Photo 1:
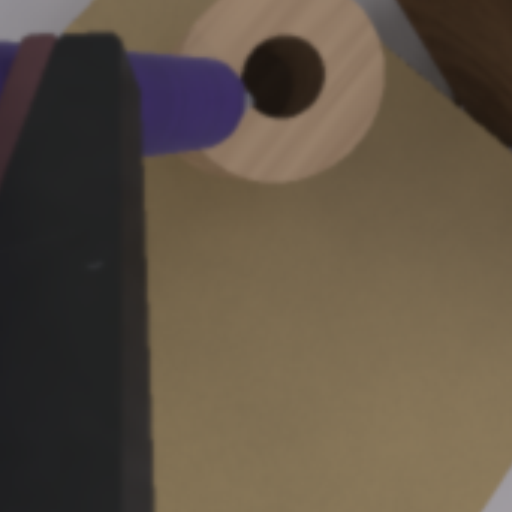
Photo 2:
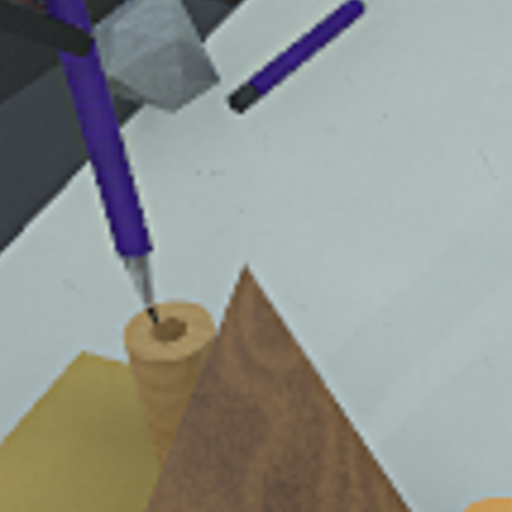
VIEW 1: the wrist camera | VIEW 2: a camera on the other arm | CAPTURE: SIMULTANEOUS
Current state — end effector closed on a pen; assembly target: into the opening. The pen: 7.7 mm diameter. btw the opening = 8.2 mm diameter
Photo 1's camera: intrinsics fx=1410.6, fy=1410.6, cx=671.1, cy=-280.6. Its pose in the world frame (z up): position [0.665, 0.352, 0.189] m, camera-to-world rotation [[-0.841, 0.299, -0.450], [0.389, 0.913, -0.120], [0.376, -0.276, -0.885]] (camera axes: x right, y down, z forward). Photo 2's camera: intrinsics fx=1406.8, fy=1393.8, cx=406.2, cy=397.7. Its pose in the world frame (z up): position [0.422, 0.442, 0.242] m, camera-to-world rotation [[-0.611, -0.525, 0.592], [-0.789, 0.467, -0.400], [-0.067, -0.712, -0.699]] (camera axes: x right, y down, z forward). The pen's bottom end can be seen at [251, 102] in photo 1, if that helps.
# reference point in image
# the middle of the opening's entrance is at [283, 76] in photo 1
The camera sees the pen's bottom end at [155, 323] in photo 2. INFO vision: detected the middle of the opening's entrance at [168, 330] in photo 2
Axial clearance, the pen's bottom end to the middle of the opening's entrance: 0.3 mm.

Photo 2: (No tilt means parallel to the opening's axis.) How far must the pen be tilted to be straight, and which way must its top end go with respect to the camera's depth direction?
20 degrees, top end toward the camera
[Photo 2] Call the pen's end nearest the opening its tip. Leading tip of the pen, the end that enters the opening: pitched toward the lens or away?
Toward the lens
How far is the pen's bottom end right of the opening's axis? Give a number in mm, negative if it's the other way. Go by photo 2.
-2.4
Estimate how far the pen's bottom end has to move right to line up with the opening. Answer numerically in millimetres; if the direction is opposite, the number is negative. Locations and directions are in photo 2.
+2.4
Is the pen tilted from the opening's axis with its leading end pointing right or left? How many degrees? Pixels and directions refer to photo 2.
1 degree right
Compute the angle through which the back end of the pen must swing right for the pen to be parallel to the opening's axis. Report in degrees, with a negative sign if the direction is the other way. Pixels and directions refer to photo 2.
+1
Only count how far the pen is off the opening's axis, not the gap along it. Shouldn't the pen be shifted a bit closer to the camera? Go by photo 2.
Yes
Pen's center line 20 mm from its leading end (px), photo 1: [190, 103]
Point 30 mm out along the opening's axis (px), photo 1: [332, 57]
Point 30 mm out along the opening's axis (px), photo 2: [141, 222]
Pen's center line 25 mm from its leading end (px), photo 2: [125, 217]
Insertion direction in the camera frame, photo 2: [0.07, 0.71, 0.70]
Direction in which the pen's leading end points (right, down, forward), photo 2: [0.18, 0.89, 0.42]
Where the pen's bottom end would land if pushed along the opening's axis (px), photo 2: [155, 324]
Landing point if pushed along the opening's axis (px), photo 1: [250, 102]
